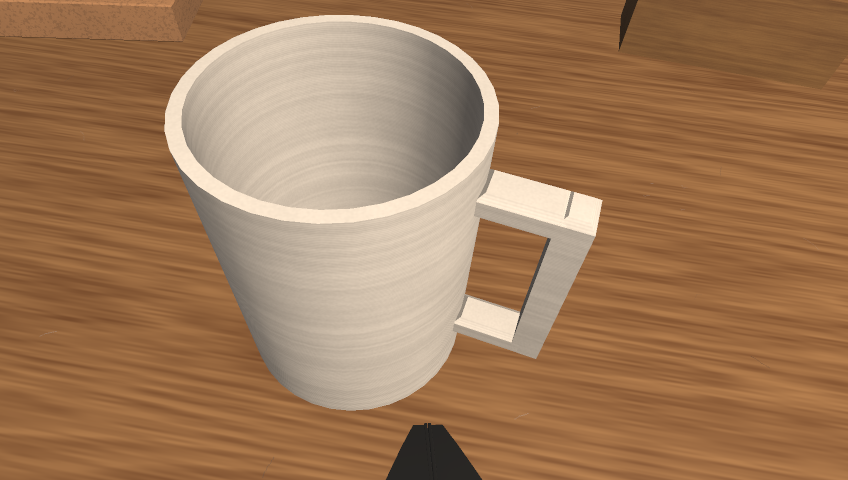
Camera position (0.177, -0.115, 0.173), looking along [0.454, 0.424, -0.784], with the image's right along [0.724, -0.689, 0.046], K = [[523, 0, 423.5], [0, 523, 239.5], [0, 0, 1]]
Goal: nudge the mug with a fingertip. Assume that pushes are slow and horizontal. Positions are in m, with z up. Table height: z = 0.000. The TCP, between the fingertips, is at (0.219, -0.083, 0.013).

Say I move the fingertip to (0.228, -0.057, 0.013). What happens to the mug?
It slides along with almost no turn.

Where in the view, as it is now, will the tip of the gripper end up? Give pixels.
(393, 355)

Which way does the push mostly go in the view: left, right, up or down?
up

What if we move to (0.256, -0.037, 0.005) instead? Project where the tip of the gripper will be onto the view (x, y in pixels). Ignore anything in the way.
(414, 284)

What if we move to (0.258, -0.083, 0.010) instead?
(508, 358)

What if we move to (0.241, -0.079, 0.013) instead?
(469, 378)
